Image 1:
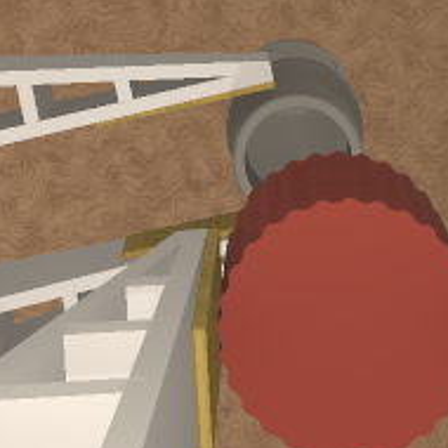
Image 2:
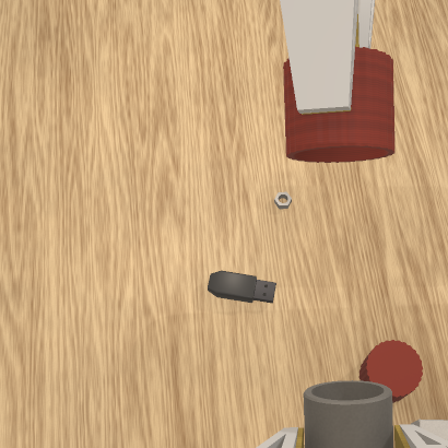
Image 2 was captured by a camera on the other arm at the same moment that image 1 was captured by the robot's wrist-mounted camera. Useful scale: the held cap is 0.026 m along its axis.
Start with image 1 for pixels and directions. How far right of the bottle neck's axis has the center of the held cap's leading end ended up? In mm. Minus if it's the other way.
4.0
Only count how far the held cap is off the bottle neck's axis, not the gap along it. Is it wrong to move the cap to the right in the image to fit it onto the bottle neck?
Yes
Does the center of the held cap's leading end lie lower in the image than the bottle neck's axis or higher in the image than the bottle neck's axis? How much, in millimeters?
higher, 0.9 mm
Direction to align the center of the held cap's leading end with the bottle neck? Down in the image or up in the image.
down
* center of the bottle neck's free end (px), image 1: (298, 159)
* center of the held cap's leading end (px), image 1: (337, 263)
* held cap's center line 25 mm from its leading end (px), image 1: (348, 328)
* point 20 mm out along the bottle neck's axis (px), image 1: (300, 185)
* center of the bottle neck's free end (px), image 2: (347, 390)
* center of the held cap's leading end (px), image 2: (340, 155)
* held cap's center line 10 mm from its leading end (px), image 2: (339, 119)
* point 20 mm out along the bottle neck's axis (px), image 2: (345, 321)
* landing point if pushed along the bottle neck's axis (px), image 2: (346, 387)
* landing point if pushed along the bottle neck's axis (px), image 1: (318, 155)
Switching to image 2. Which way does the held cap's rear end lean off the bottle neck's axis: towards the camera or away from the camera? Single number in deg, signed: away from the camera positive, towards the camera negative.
0
